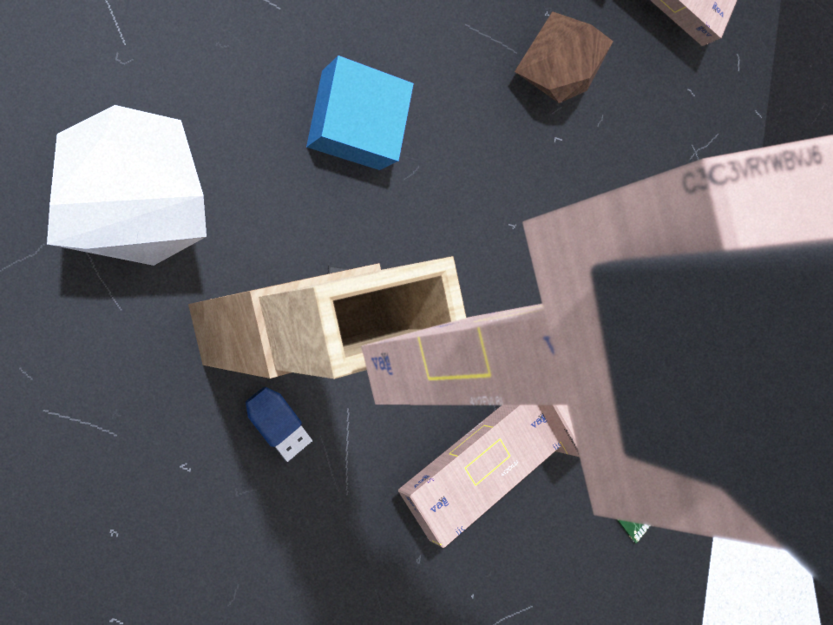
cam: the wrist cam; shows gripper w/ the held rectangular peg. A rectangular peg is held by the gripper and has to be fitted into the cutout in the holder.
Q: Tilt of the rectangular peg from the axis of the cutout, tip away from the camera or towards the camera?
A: Towards
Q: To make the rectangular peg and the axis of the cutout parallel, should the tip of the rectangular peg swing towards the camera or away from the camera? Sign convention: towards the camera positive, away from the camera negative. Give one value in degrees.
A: -2
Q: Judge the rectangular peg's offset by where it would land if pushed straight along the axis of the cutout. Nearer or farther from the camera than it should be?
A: farther
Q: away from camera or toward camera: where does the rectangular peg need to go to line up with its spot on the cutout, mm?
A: toward camera, 1.9 mm
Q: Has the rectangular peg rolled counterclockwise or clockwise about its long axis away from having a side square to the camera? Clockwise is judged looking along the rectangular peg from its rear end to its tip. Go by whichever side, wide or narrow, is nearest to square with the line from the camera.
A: Counterclockwise
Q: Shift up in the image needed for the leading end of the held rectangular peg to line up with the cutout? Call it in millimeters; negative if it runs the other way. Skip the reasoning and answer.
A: 10.4
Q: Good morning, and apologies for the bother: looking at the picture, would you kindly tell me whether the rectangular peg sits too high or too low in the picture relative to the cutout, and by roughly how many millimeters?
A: Too low, by 10.4 mm
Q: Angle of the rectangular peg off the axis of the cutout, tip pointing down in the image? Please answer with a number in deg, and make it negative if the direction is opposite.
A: 4
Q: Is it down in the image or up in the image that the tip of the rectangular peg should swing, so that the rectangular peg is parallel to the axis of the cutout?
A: Up
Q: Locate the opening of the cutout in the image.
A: [396, 315]
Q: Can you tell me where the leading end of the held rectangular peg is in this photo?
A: [422, 359]
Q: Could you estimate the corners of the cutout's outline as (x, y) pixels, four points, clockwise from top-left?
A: [334, 300], [443, 275], [454, 329], [346, 357]
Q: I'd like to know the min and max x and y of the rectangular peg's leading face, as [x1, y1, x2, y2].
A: [362, 320, 478, 401]
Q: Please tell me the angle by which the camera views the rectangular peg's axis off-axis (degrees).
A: 28°
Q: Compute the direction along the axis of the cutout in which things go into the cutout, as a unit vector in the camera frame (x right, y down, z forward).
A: [-0.42, 0.02, 0.91]
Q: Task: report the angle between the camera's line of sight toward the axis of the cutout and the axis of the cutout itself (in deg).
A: 24°
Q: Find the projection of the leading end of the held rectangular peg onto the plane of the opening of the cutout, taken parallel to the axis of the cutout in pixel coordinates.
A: [403, 358]
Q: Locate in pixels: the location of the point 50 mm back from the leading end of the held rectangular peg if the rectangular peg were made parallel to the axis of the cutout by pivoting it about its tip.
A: [546, 367]
